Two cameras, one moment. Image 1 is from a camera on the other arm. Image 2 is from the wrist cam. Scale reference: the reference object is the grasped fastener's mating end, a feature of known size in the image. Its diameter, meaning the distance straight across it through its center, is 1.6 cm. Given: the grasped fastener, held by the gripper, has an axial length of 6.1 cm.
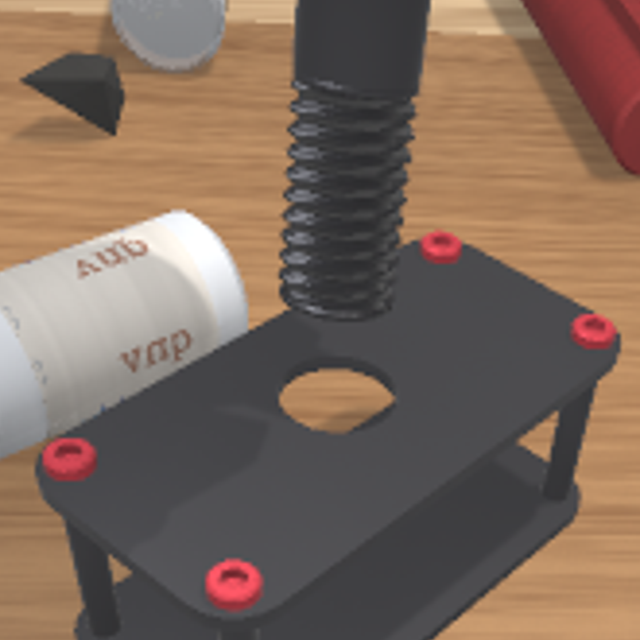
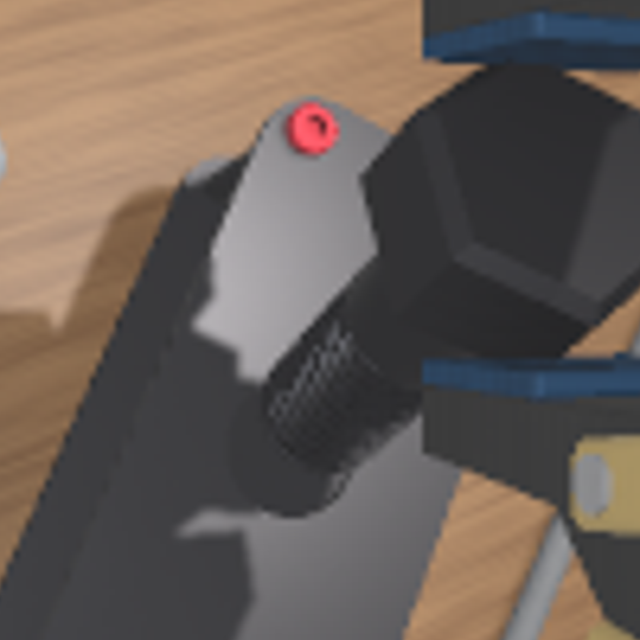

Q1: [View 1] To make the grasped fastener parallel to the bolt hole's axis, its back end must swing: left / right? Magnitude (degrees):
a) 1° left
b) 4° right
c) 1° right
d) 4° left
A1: d
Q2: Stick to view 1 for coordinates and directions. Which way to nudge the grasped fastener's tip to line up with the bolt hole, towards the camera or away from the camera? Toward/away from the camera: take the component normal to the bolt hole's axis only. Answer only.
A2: Towards
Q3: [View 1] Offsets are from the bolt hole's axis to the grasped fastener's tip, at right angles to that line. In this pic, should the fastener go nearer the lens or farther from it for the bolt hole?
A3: Nearer
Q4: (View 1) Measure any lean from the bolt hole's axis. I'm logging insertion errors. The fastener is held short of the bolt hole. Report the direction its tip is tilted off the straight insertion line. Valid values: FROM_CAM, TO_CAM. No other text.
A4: TO_CAM
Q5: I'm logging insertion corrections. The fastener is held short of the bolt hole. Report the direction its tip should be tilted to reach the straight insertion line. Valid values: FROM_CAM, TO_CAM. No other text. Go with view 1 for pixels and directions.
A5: FROM_CAM
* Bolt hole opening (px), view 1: (337, 393)
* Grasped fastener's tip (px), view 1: (335, 301)
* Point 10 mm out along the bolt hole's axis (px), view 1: (339, 333)
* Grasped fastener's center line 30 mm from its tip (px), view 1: (358, 54)
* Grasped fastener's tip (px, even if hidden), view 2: (319, 414)
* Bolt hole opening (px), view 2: (292, 448)
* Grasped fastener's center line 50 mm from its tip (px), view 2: (510, 225)
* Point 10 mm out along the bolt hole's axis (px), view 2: (324, 440)
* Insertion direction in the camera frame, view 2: [-0.49, 0.19, 0.85]
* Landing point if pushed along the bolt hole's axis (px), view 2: (279, 425)
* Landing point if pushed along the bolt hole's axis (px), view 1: (333, 378)
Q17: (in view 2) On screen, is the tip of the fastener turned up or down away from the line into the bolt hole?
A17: down
